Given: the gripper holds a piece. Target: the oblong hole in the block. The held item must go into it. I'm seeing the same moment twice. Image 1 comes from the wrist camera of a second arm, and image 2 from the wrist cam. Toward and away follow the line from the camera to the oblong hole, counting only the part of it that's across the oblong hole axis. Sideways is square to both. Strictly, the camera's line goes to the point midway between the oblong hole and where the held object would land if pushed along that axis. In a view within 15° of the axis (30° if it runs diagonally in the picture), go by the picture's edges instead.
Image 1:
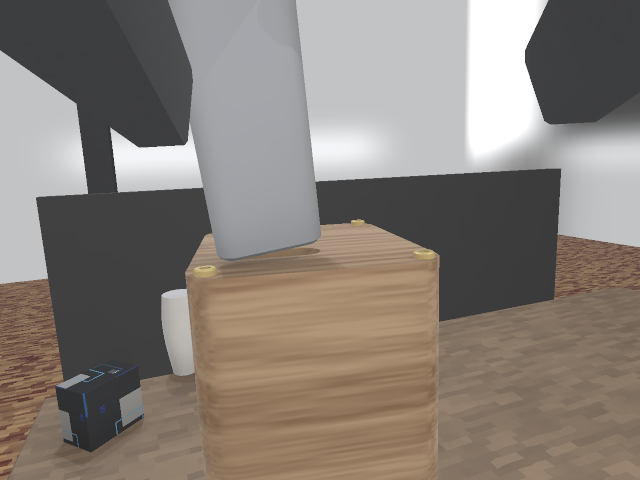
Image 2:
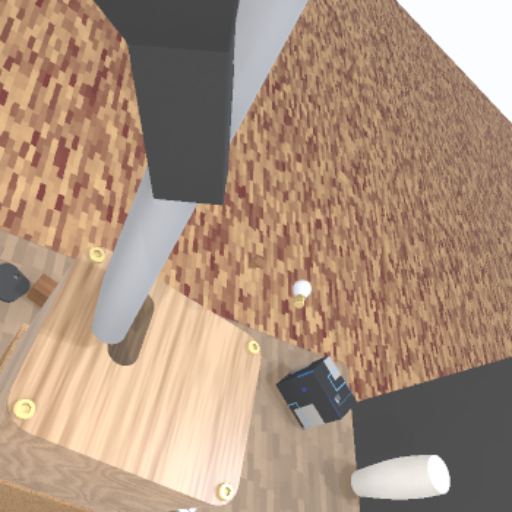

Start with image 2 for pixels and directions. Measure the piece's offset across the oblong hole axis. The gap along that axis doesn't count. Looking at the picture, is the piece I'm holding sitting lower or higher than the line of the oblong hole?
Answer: higher
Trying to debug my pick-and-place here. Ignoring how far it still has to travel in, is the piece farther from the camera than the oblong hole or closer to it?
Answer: Closer
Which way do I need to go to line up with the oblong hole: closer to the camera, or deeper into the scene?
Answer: Deeper into the scene.
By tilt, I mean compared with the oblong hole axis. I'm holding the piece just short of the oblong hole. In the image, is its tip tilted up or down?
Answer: Down
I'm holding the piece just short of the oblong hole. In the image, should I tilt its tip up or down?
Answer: Up
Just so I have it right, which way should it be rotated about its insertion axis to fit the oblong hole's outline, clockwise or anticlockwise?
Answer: Clockwise
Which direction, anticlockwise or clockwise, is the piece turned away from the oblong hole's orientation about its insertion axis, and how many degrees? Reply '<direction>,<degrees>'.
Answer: anticlockwise,7.5
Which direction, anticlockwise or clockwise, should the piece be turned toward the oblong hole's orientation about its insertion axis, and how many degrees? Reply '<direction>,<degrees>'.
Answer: clockwise,7.5
